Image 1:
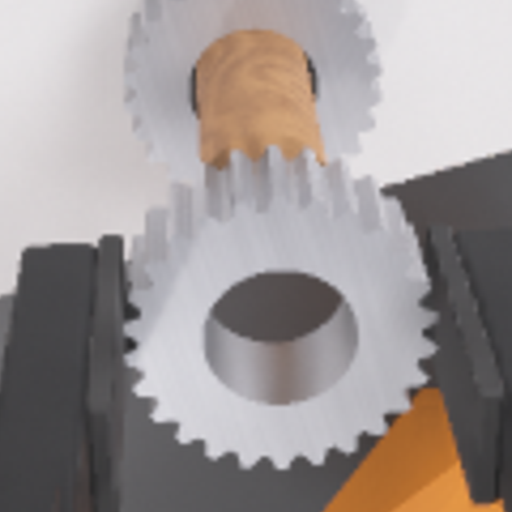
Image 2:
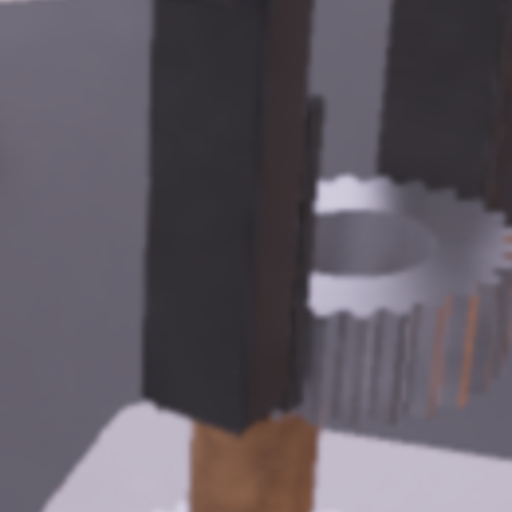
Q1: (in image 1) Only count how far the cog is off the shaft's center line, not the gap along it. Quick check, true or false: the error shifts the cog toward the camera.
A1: False
